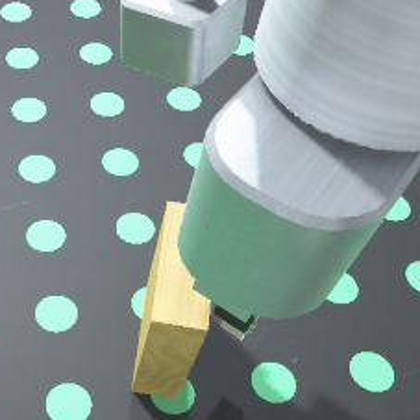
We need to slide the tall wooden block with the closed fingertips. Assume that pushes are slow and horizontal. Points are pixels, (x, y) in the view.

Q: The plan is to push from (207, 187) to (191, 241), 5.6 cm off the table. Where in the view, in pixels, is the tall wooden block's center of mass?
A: (172, 304)

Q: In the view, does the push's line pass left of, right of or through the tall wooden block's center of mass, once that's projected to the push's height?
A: Through it

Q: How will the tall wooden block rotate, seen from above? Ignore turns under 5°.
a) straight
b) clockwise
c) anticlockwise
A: a
